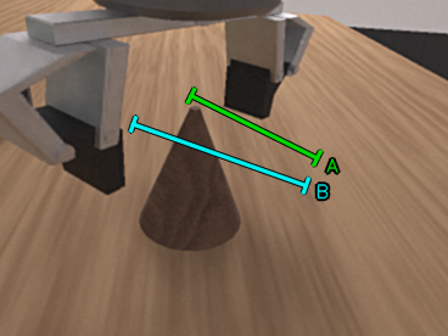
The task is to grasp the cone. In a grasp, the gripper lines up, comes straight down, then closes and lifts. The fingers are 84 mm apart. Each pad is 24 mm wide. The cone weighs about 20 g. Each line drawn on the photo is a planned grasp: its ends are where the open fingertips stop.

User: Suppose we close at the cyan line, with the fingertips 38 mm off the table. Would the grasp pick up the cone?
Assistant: Yes
